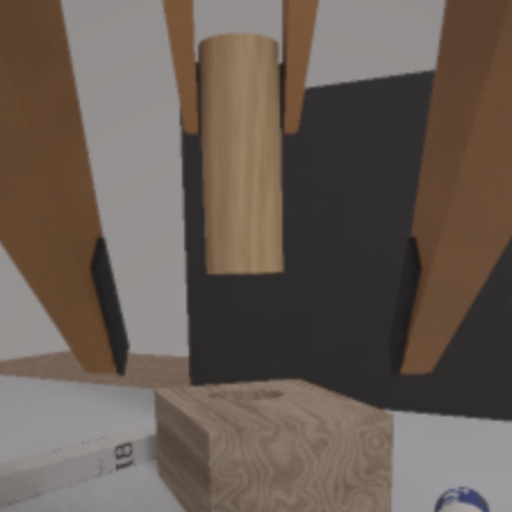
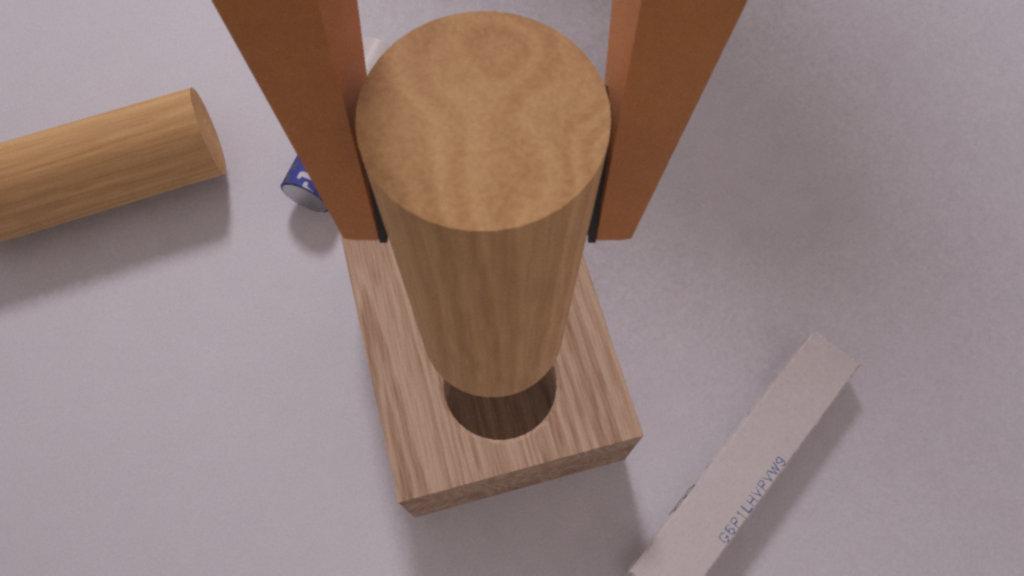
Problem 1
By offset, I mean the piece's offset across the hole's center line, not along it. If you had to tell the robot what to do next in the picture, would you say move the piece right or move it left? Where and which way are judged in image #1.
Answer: I'd say move it left.
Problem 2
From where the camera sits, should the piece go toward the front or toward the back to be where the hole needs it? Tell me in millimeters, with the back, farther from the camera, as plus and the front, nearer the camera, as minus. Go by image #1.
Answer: -1 mm
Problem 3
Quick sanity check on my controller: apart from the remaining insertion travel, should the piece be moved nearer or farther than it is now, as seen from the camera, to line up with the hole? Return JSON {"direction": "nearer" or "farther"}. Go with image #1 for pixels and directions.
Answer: {"direction": "nearer"}
